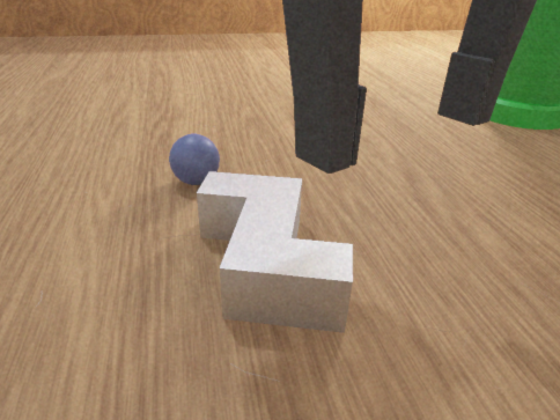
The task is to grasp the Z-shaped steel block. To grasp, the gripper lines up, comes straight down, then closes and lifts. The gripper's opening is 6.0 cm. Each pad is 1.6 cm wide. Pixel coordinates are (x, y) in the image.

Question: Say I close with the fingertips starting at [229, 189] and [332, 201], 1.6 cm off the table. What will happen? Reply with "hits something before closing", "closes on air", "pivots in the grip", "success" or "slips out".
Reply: hits something before closing
